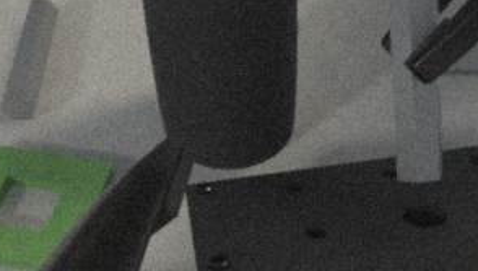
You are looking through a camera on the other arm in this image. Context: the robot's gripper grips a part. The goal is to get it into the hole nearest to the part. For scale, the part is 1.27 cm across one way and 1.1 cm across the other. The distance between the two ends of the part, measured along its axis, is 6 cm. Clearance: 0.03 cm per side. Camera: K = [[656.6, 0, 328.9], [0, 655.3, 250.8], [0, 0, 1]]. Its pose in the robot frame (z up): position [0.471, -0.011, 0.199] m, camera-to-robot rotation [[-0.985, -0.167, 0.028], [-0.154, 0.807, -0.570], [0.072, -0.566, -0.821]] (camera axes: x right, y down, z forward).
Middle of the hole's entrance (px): [425, 216]
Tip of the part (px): [420, 177]
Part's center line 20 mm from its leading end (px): [417, 100]
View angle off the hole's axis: 60 degrees
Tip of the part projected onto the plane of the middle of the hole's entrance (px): [418, 208]
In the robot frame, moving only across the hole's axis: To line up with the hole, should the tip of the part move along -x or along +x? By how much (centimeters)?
-x, 0.17 cm
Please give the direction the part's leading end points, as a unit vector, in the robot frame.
[-0.23, 0.57, -0.79]
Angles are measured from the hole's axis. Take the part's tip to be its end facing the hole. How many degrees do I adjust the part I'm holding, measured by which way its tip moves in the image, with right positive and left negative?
-5°
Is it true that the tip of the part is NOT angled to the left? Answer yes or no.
yes
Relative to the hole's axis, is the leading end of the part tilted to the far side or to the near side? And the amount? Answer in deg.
Near side, 14 degrees
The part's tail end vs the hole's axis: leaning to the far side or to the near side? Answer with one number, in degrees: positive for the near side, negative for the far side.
-14
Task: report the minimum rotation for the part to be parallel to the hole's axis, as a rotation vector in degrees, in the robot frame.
[-14, -5, 0]
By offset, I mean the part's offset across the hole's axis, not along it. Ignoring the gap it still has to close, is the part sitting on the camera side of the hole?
No
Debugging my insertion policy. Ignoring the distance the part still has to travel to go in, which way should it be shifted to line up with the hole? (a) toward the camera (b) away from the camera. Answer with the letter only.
a
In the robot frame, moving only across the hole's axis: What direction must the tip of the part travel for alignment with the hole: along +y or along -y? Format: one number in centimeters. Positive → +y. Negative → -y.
+0.37
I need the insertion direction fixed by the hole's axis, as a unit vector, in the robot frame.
[-0.15, 0.36, -0.92]
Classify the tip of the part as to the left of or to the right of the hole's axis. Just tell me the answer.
Left
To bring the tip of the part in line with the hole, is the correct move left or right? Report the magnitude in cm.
Right, 0.19 cm
